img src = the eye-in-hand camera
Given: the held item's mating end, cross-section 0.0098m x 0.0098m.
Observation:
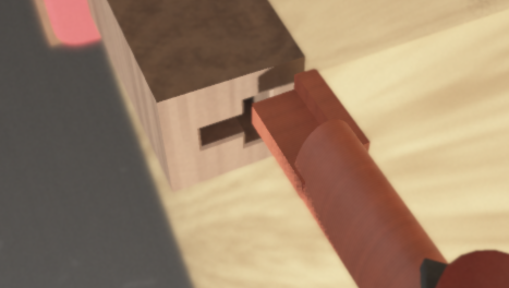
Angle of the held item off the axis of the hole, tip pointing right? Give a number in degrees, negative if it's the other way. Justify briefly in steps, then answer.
Tip at x=282, y=101
30 mm back along its center line: x=395, y=267
If it were straight, that would be at x=387, y=274
The difference has a component of 10.0 px right
At about 8.26 px/mm, that's 10.0 / 8.26 = 1.2 mm
Its rear end leans asin(1.2 / 30) = 2° that way, so its tip points left
So: -2

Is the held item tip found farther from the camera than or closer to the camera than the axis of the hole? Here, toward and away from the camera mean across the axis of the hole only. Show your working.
Tip at x=282, y=101, hole at x=236, y=127
Gap along the axis ≈ 3.1 mm
Pushed straight in, it lands at x=273, y=86
Its miss has a component of 18.2 px closer to the camera
Scale that way ≈ 4.06 px/mm
Offset = 18.2 / 4.06 = 4.5 mm
So: Closer

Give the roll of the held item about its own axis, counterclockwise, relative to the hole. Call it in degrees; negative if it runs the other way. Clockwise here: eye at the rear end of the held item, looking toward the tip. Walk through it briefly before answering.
Across its tip, its midline runs from x=252, y=111 to x=311, y=90
Matched to the hole, that would run from x=252, y=112 to x=311, y=90
So it's rolled about 1° clockwise
So: -1

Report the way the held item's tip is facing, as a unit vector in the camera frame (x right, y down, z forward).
[-0.53, -0.69, 0.49]

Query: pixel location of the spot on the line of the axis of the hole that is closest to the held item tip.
x=245, y=142
